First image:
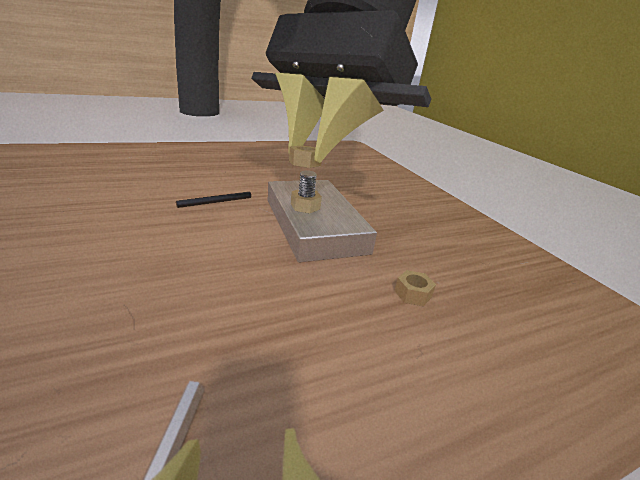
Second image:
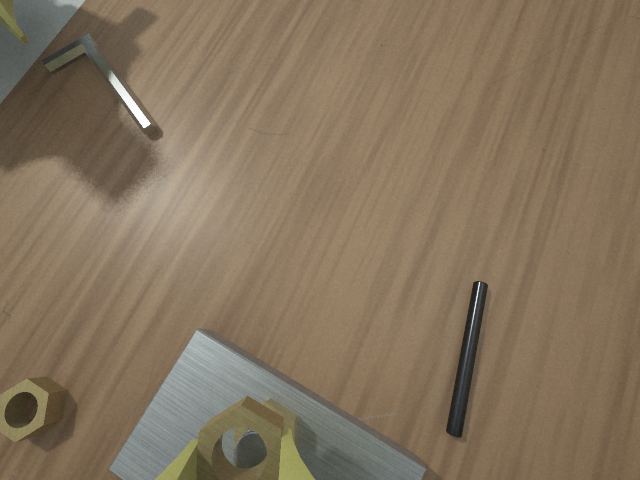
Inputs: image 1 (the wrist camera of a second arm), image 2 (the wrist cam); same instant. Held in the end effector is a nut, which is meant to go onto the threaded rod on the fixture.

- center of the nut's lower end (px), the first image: [304, 164]
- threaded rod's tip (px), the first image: [308, 173]
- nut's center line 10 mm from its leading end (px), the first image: [306, 148]
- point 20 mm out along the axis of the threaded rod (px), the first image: [311, 144]
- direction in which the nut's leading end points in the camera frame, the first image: [-0.10, 0.91, 0.41]
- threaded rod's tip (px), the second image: [253, 455]
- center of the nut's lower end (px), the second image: [246, 441]
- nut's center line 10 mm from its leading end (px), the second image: [239, 456]
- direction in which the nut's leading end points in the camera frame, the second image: [-0.04, 0.20, 0.98]
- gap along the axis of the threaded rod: 0.76 cm
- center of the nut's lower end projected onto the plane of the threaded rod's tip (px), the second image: [252, 434]
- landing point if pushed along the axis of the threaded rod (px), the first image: [303, 174]
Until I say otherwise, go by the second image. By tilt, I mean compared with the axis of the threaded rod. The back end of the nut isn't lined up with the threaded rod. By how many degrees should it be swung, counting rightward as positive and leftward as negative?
-4°
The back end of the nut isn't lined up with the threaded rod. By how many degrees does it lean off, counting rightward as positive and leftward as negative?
+4°
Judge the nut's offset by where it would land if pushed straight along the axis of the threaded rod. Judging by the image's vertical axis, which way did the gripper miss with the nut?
Up
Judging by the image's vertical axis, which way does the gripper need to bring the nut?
Down
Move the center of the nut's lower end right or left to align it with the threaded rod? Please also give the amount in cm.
right, 0.05 cm
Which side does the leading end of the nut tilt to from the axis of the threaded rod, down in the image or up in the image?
up
